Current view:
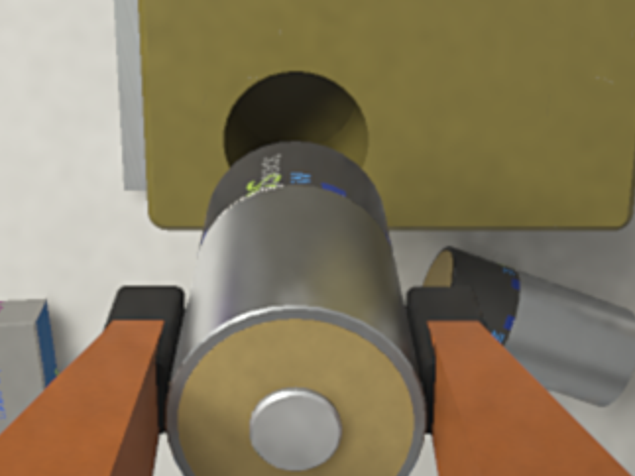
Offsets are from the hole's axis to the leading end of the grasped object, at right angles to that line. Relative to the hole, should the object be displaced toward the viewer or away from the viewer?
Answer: Away from the viewer
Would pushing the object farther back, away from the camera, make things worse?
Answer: No
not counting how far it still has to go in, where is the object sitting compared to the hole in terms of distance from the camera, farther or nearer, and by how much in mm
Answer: nearer, 1.1 mm
